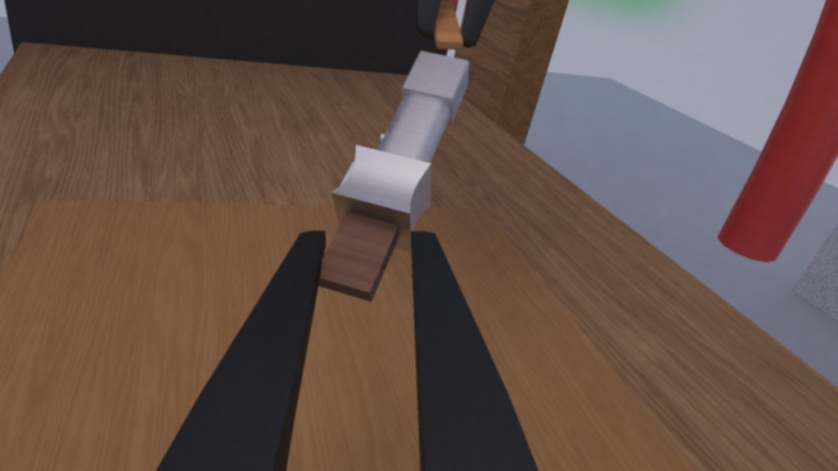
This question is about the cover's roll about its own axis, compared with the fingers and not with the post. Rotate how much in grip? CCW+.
-3°
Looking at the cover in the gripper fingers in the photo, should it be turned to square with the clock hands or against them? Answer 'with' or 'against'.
with
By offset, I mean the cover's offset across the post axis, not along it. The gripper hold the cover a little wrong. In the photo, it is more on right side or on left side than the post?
Left side
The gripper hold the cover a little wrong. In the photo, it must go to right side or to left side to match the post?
Right side
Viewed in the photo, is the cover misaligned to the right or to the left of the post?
Left
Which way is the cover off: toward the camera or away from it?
Away from the camera, 1.4 mm.
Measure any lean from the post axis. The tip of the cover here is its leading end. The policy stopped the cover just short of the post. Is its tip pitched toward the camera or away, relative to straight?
Its tip is pitched toward the camera.
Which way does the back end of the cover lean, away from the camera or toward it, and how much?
Away from the camera, 13 degrees.
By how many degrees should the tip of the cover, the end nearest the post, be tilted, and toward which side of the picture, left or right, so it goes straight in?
24° to the left
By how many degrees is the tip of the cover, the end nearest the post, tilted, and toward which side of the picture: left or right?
24° to the right
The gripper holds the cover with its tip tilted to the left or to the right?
The tip is tilted to the right.
